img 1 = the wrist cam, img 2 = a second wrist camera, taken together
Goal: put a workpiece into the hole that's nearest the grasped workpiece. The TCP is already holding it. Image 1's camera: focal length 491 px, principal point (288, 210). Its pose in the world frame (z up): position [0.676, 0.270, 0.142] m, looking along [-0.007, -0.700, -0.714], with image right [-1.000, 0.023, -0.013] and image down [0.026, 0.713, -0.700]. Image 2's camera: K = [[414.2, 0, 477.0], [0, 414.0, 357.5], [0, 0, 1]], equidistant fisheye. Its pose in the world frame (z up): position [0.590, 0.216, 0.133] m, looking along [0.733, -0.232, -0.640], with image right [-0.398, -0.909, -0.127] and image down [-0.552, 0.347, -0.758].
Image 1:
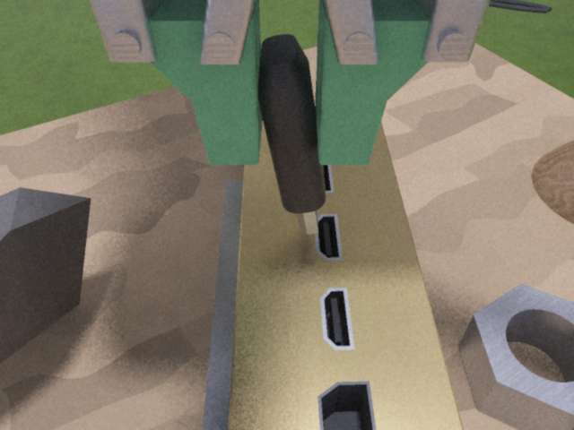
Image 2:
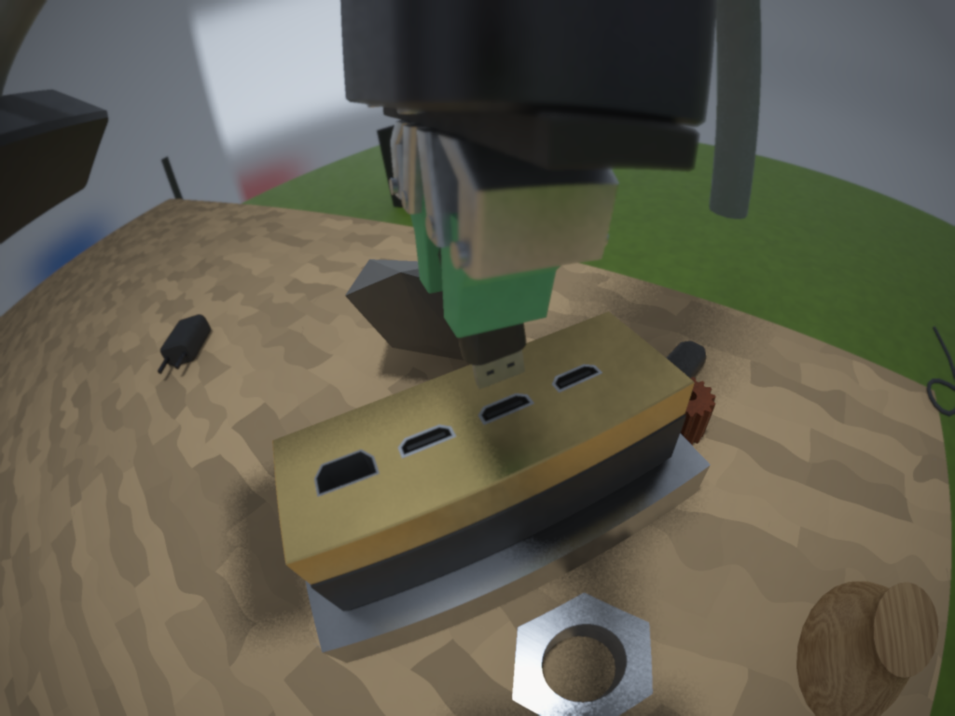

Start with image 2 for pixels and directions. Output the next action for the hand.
Swing the workpiece's top 3° right and 8° closer to the camera, pivoting on its tip. Move the workpiece 5.2 mm closer to the camera. Then slide it straight in.
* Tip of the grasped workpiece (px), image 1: (308, 213)
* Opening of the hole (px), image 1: (327, 236)
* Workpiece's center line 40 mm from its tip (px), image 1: (282, 71)
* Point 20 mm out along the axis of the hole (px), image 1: (331, 178)
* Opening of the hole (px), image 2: (504, 407)
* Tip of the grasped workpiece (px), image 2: (499, 377)
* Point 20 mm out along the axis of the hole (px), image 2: (498, 353)
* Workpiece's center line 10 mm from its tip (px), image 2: (494, 347)
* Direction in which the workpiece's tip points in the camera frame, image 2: [0.18, 0.83, 0.53]
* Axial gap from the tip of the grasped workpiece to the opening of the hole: 6.9 mm
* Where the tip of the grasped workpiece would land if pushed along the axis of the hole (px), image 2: (501, 394)
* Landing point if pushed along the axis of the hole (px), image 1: (308, 232)
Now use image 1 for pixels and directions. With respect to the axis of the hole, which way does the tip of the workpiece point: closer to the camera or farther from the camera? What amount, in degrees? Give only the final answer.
Farther, 1°
